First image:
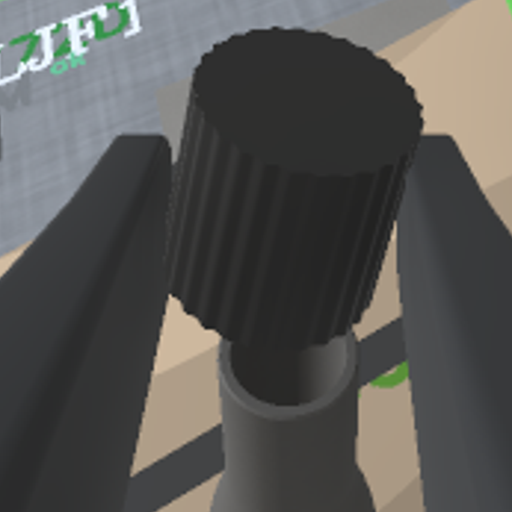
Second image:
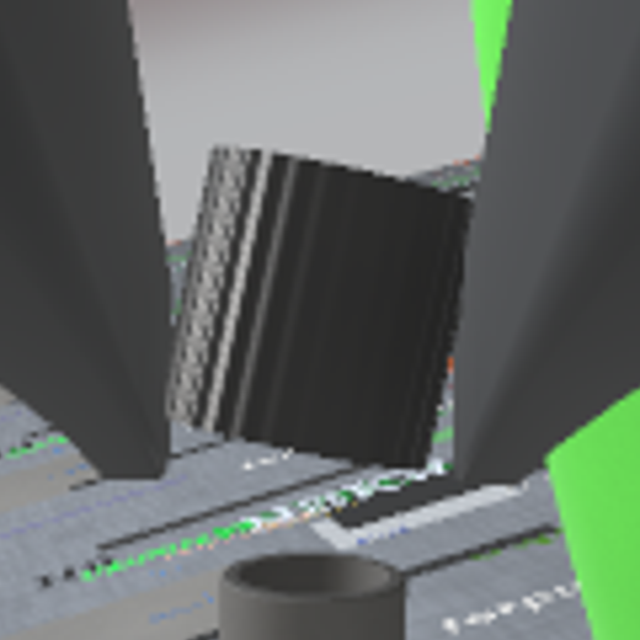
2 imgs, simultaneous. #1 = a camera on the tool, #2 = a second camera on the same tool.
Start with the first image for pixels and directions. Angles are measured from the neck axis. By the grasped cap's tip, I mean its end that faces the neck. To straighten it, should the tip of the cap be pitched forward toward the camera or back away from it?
The tip should be pitched back away from the camera.
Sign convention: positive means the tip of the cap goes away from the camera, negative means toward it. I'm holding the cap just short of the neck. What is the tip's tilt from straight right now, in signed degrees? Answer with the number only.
-7
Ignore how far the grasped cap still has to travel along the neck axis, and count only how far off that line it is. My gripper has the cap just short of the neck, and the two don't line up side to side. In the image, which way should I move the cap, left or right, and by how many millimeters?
Right, 1.5 mm
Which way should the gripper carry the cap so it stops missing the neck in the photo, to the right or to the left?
It should carry it to the right.
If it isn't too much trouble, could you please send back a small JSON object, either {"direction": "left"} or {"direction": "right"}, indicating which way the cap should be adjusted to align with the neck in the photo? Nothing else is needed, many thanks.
{"direction": "right"}
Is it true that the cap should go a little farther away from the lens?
No
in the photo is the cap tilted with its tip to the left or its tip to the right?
left
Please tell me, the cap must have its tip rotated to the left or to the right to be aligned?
To the right.
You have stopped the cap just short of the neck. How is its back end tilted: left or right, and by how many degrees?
Right, 12°
